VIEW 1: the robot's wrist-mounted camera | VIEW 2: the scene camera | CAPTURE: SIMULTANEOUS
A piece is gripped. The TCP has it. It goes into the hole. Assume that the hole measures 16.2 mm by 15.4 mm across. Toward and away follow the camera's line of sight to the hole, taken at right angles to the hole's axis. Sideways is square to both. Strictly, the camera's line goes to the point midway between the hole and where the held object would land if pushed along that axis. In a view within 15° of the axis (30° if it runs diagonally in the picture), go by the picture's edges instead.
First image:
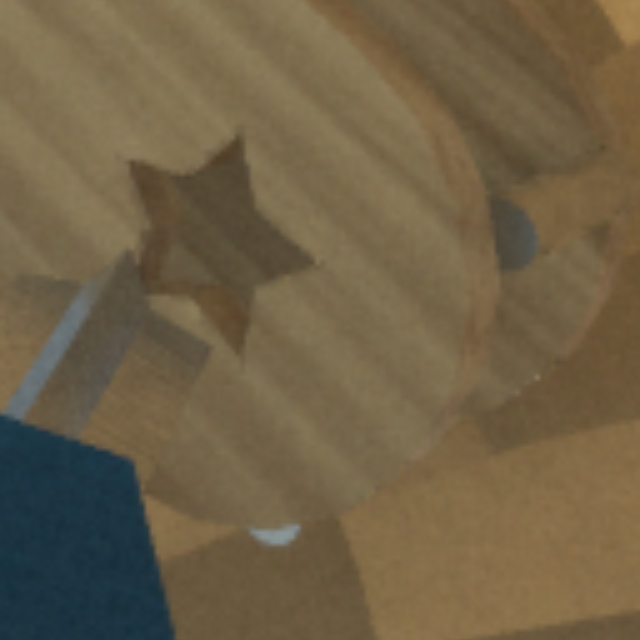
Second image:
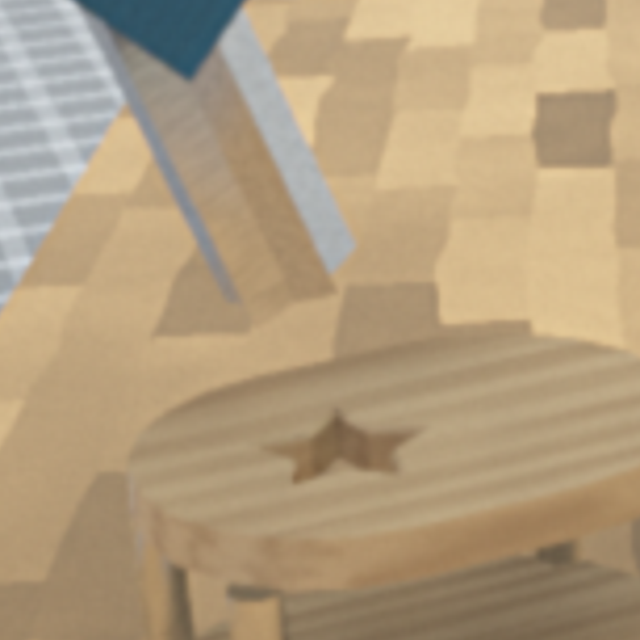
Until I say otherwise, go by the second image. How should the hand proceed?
Tilt the piece's tail end 19° right and 7° away from the camera, pivoting on its tip. Shift the piece 3.2 mm right and 1.3 mm away from the camera. Then slide it straight in.
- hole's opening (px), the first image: [204, 242]
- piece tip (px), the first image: [107, 336]
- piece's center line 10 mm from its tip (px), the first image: [57, 420]
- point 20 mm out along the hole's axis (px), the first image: [39, 310]
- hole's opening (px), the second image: [341, 446]
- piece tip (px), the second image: [293, 285]
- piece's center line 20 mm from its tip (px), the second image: [201, 97]
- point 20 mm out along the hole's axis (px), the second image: [325, 242]
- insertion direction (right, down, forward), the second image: [0.07, 0.95, 0.29]
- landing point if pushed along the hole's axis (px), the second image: [307, 455]
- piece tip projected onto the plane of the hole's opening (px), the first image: [241, 276]

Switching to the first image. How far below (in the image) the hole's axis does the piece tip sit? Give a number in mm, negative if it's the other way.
3.1

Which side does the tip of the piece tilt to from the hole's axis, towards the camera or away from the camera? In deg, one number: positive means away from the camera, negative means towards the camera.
8
